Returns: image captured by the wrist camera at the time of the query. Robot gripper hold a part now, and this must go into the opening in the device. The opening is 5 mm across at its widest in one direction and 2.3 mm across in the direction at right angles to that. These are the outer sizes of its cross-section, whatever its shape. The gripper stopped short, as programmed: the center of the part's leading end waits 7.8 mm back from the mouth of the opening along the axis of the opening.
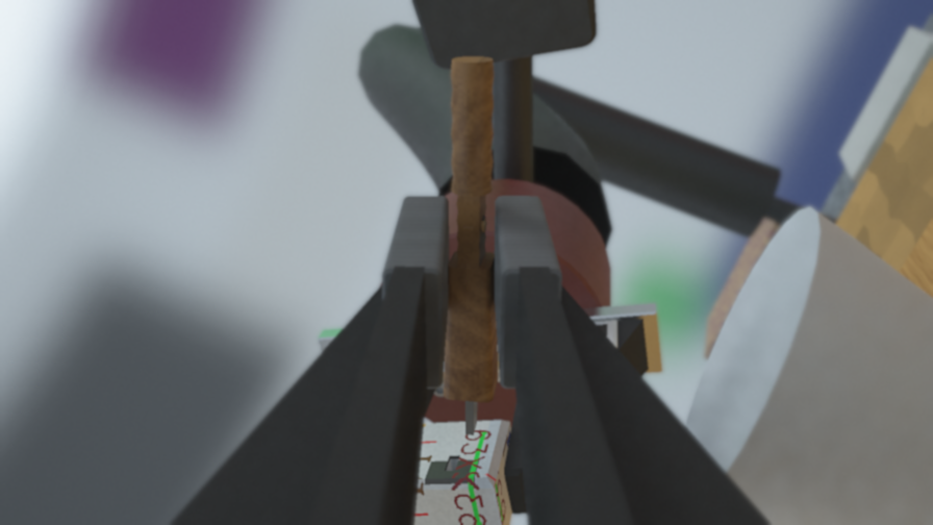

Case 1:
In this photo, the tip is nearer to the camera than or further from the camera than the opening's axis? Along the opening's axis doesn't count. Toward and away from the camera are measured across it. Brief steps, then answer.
Tip at (471, 428), opening at (452, 463)
Gap along the axis ≈ 7.8 mm
Pushed straight in, it lands at (477, 460)
Its miss has a component of 3.4 px nearer to the camera
Scale that way ≈ 2.87 px/mm
Offset = 3.4 / 2.87 = 1.2 mm
Answer: Nearer
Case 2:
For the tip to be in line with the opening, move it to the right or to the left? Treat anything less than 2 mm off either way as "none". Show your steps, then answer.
Tip at (471, 428), opening at (452, 463)
Gap along the axis ≈ 7.8 mm
Pushed straight in, it lands at (477, 460)
Its miss has a component of 25.5 px to the right
Scale that way ≈ 4.83 px/mm
Offset = 25.5 / 4.83 = 5.3 mm
Answer: Left
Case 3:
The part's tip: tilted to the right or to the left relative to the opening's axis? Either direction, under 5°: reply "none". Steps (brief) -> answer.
Tip at (471, 428)
50 mm back along its center line: (472, 192)
If it were straight, that would be at (422, 194)
The difference has a component of 48.1 px to the right
At about 5.58 px/mm, that's 48.1 / 5.58 = 8.6 mm
Its back end leans asin(8.6 / 50) = 10° that way, so its tip points to the left
Answer: Left
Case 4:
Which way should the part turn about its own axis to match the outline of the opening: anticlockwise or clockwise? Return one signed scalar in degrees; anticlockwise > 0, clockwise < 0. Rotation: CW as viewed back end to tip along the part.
-1
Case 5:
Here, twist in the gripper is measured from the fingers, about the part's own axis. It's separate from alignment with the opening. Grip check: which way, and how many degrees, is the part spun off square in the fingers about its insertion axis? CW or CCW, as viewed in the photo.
CW 9°
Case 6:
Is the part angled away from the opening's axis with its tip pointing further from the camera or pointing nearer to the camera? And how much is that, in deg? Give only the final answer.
Further, 3°
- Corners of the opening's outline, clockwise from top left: (449, 455), (460, 455), (455, 470), (444, 470)
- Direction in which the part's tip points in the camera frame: [0.00, 0.93, 0.38]
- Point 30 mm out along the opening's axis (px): (423, 334)
